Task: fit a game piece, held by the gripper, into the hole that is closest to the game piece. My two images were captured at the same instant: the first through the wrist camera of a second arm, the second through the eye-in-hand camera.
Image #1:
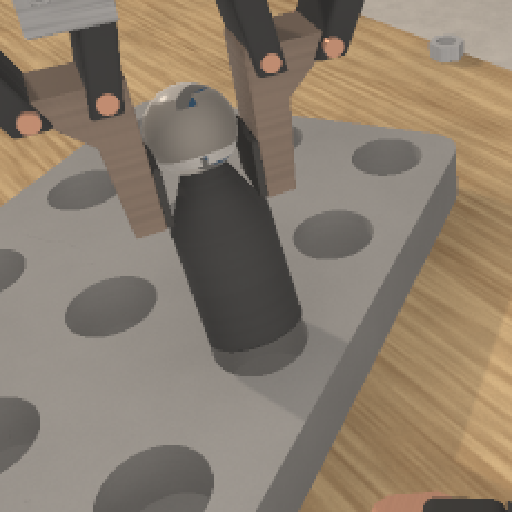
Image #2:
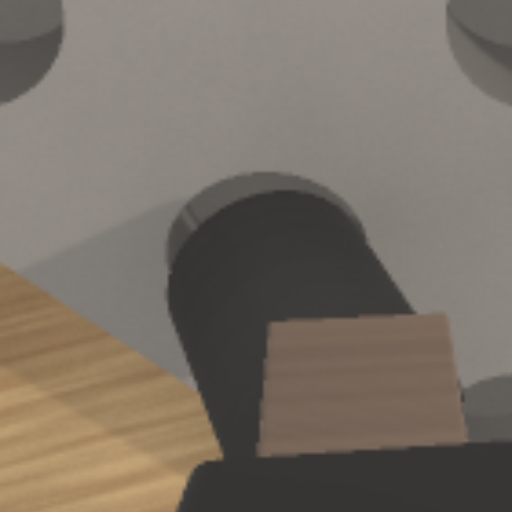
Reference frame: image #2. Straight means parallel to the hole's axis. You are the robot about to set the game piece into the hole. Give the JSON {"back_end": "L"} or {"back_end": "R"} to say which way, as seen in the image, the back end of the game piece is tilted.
{"back_end": "R"}
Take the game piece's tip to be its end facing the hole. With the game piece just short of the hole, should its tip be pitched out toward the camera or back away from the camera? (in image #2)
Out toward the camera
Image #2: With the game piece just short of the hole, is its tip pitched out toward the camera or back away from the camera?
Back away from the camera
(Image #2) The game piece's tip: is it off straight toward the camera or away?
Away, by 5°.
